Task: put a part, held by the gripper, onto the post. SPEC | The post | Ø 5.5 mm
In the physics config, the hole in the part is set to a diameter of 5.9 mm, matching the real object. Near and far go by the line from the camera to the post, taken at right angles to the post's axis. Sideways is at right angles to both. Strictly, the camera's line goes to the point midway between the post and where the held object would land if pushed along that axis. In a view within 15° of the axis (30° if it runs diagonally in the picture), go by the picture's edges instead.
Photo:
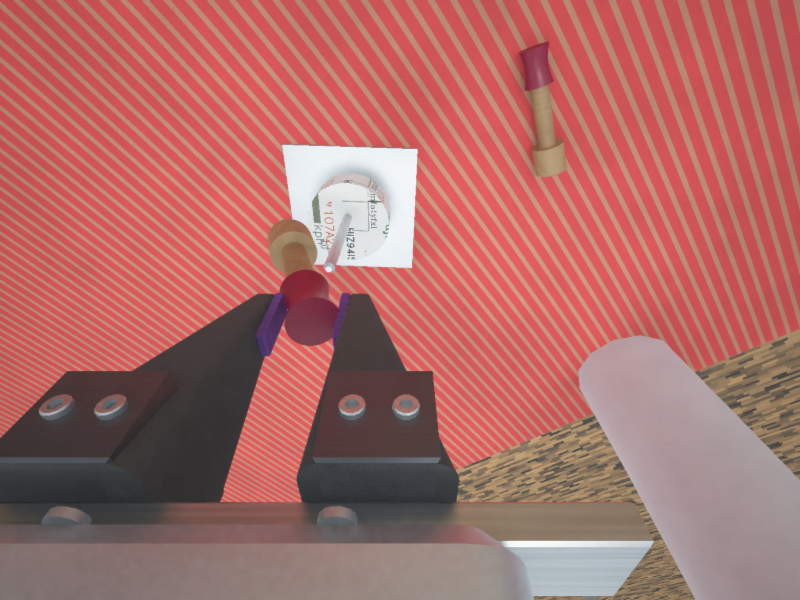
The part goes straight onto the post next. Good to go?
No. Tilt the part's back end 16° left and 14° away from the camera, pivoting on its leading end. Move the part 20 mm right and 15 mm away from the camera. Then push it straight on.
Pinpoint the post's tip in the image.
[328, 269]
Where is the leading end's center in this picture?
[290, 239]
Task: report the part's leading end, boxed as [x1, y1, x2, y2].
[267, 218, 311, 259]
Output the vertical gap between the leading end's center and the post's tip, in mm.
16 mm
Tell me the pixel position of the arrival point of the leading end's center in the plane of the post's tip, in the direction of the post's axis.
[299, 224]
